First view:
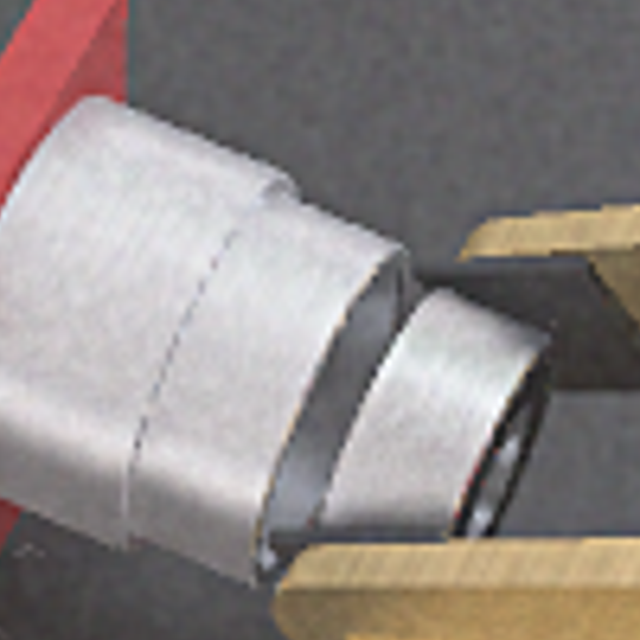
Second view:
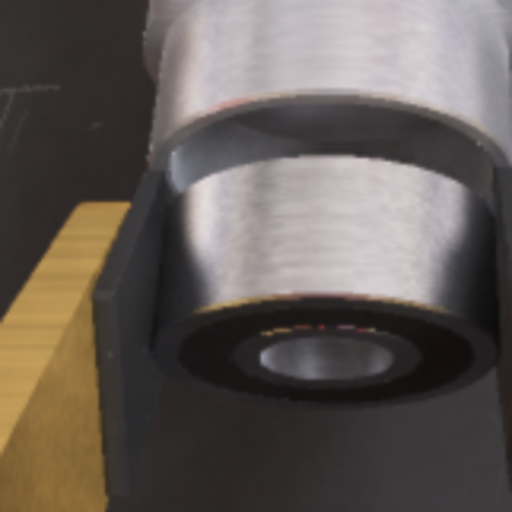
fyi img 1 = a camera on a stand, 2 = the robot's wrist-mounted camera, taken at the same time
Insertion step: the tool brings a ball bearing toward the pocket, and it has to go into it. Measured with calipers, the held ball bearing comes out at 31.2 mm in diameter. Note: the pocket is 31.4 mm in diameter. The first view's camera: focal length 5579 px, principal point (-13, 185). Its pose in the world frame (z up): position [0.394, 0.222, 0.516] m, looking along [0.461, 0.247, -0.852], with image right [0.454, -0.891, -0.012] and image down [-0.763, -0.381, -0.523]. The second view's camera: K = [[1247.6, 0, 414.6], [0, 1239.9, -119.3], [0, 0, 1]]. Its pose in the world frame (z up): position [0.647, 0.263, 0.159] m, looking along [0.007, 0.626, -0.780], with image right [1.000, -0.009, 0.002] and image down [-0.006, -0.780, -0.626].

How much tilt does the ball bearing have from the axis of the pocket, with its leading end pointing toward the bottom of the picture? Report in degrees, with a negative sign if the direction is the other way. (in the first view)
0.0

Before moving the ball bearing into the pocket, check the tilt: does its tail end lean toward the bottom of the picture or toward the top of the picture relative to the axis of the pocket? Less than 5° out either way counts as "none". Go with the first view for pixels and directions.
none
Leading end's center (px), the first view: (378, 438)
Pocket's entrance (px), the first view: (332, 418)
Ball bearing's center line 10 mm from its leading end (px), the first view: (473, 479)
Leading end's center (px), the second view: (331, 229)
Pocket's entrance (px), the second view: (333, 182)
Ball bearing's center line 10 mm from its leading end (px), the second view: (327, 335)
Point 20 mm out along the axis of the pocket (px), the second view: (325, 393)
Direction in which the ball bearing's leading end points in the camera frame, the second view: [-0.01, -0.78, 0.63]
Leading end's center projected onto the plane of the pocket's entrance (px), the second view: (333, 182)
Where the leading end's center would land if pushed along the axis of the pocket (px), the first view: (332, 418)

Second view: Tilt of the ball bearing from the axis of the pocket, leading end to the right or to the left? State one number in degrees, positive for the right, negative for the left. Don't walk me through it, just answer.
0.0
